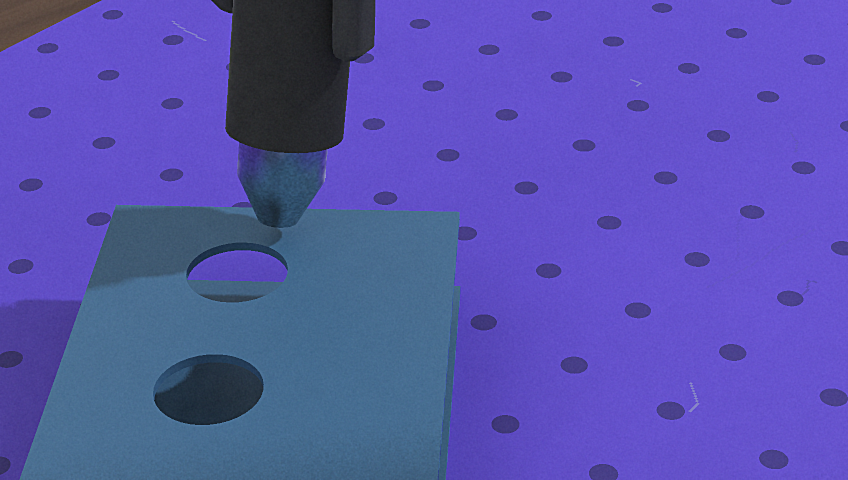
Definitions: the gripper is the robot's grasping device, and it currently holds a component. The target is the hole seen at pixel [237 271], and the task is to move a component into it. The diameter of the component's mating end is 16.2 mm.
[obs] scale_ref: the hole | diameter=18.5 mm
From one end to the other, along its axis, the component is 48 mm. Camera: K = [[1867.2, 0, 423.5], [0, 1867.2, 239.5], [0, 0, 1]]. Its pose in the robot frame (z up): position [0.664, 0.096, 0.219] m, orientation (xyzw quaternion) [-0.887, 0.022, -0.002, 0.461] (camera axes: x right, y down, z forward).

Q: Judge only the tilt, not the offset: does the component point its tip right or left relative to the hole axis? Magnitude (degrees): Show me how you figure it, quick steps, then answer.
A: Tip at (277, 219)
30 mm back along its center line: (289, 66)
If it were straight, that would be at (267, 79)
The difference has a component of 24.0 px right
At about 5.63 px/mm, that's 24.0 / 5.63 = 4.3 mm
Its top leans asin(4.3 / 30) = 8° that way, so its tip points left
So: 8° left
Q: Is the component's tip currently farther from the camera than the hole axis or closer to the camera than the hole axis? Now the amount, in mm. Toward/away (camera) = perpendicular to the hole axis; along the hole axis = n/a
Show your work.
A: Tip at (277, 219), hole at (237, 271)
Gap along the axis ≈ 3.4 mm
Pushed straight in, it lands at (278, 234)
Its miss has a component of 33.3 px farther from the camera
Scale that way ≈ 3.14 px/mm
Offset = 33.3 / 3.14 = 10.6 mm
So: 10.6 mm farther
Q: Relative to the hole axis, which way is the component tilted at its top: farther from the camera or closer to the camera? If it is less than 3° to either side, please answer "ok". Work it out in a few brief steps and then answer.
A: If it were straight, the component would be seen about 56° from end-on
It's seen about 67° from end-on
Its top leans 67 - 56 = 11° farther from the camera, so its tip points closer to the camera
So: Farther
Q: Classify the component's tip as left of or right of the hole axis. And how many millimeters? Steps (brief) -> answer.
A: Tip at (277, 219), hole at (237, 271)
Gap along the axis ≈ 3.4 mm
Pushed straight in, it lands at (278, 234)
Its miss has a component of 44.9 px right
Scale that way ≈ 5.45 px/mm
Offset = 44.9 / 5.45 = 8.2 mm
So: 8.2 mm right
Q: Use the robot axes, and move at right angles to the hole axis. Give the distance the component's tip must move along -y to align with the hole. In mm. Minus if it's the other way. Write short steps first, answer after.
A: Move right ≈ -8.2 mm, along [1.00, 0.08, 0.00]
Move farther from the camera ≈ -10.6 mm, along [-0.08, 1.00, 0.00]
y: -8.2 × 0.08 + -10.6 × 1.0 = -11.3 mm
So: 11.3
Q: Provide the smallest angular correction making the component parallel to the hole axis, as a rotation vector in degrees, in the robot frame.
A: [11, -7, 0]
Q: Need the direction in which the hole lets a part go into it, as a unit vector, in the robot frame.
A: [0.00, 0.00, -1.00]
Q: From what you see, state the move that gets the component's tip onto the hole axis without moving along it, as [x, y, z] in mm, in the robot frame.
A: [-7.4, -11.2, 0.0]
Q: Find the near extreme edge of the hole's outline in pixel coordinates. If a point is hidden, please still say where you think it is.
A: (239, 302)
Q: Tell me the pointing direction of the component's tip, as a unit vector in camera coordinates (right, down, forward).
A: [-0.10, 0.91, 0.40]
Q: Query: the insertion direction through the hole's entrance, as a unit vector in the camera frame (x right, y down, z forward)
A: [0.02, 0.82, 0.58]
